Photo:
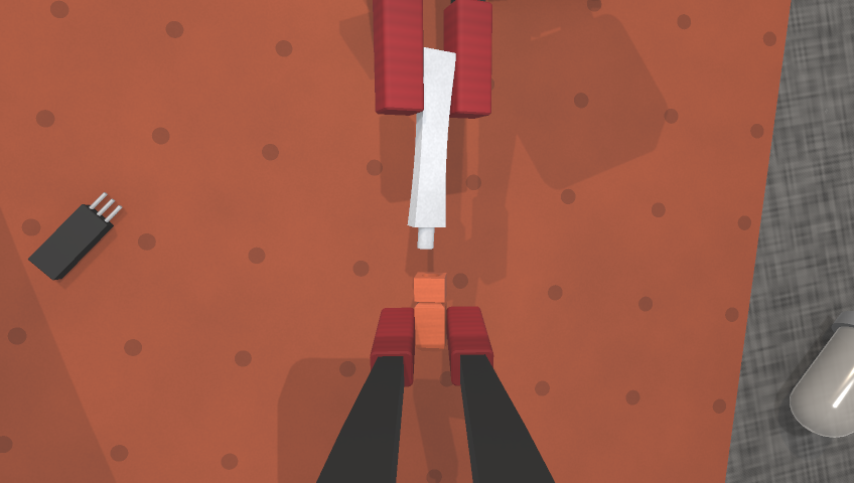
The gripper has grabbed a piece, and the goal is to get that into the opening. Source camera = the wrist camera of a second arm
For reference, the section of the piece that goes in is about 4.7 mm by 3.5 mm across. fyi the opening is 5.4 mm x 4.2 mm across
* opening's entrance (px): [430, 275]
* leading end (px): [425, 248]
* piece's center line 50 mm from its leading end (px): [435, 65]
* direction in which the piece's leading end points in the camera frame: [-0.06, 0.98, 0.17]
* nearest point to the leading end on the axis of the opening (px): [430, 242]
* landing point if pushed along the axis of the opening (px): [425, 282]

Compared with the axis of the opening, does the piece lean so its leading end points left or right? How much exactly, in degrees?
left, 4°

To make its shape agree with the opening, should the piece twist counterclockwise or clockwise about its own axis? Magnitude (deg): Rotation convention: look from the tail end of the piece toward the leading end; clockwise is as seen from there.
Hard to tell from this view: probably between 40° clockwise and 11° clockwise. A closer look or another angle would help.

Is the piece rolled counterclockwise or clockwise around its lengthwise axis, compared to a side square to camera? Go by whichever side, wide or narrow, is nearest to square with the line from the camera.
counterclockwise

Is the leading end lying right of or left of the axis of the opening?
left

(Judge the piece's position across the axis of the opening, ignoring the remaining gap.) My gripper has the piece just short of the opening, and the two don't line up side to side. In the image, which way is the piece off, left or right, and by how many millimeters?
Left, 1.5 mm

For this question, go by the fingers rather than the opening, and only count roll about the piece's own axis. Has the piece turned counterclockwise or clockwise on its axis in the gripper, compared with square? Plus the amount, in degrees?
Can't tell exactly from this view: probably between 4° clockwise and 25° counterclockwise. A closer look or another angle would help.

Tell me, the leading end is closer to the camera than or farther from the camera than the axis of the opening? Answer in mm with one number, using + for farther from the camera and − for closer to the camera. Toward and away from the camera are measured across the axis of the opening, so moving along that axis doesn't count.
-8.8
